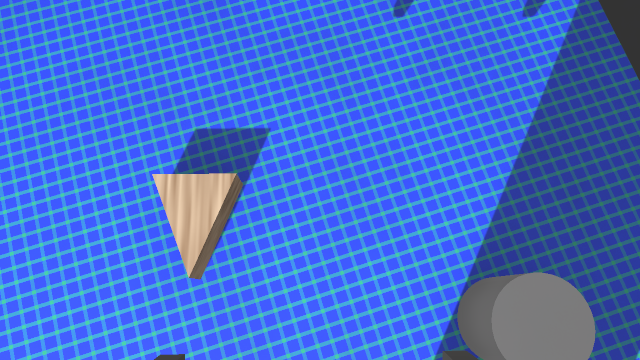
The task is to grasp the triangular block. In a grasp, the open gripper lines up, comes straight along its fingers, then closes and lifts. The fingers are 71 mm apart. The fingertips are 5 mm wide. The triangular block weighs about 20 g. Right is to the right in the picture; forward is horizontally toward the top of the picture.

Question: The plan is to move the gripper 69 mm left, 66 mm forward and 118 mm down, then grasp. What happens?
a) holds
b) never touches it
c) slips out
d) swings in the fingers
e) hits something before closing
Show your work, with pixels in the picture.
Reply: Open fingertips: (123, 204) and (253, 203)
Their height above the table: 22 mm
Way in: clear.
The fingers overlap it by 6 mm from their tips.
Width at the pads: 33 mm
Once gripped, the pads press on it about 20° from head-on.
Weight: about 20 g
Center of mass: (198, 211)
The pads can hold that.
Answer: a

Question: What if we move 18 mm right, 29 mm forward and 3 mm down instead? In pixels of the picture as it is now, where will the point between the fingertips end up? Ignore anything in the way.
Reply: (375, 254)

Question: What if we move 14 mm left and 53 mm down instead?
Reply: (278, 341)

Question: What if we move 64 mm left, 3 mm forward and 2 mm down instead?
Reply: (86, 345)
